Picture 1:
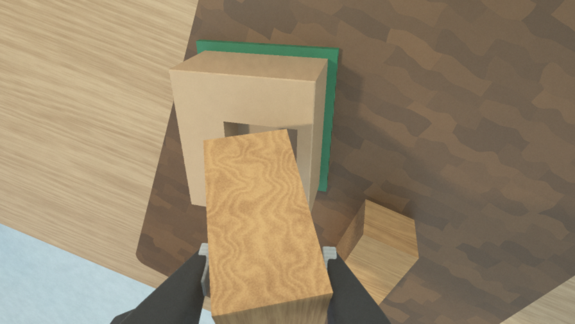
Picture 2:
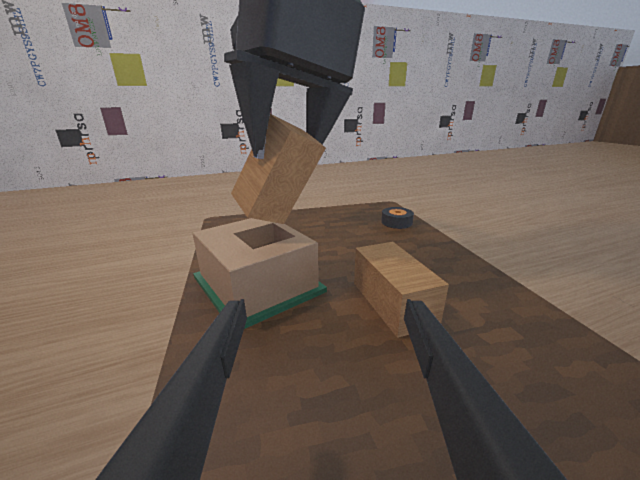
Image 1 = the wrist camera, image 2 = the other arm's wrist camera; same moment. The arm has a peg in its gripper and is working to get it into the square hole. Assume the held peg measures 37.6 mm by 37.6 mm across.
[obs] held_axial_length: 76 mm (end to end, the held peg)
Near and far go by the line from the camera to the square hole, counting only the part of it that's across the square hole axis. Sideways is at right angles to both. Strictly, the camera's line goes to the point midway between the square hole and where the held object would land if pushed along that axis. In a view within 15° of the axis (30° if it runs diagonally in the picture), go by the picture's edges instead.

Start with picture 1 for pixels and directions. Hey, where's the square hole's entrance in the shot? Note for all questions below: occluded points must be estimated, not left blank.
(260,158)
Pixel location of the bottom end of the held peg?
(248,162)
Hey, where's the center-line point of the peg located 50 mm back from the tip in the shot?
(264,255)
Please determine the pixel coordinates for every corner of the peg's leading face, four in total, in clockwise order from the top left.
(203,140), (286,128), (286,180), (216,191)
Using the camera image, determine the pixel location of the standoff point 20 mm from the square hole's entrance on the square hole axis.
(248,178)
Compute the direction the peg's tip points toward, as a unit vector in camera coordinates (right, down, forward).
[-0.19, -0.74, 0.65]
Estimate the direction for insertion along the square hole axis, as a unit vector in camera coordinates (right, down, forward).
[0.24, -0.50, 0.83]
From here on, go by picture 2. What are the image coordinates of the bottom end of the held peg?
(257,209)
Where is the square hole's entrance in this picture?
(264,234)
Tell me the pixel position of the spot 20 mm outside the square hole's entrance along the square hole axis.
(262,213)
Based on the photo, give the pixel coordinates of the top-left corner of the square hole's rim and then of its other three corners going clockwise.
(232,233), (273,222), (296,236), (253,249)
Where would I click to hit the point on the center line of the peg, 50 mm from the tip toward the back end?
(283,158)
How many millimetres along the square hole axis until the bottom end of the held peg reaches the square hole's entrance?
21 mm
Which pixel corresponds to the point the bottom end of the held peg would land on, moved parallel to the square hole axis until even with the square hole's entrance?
(259,231)
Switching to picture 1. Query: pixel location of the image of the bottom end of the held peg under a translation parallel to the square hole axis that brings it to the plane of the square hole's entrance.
(261,142)
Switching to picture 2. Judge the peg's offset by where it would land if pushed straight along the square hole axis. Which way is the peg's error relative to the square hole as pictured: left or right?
Left
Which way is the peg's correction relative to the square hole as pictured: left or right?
Right
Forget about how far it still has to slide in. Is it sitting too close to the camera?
No
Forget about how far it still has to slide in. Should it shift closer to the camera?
Yes
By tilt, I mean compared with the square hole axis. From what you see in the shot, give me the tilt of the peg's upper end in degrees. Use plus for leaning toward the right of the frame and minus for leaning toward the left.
30°
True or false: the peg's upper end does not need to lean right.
true
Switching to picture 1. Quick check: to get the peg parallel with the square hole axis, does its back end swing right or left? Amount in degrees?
Left, 30°
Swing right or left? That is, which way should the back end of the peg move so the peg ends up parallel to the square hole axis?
Left
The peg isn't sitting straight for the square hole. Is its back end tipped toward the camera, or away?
Away
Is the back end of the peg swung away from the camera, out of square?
Yes
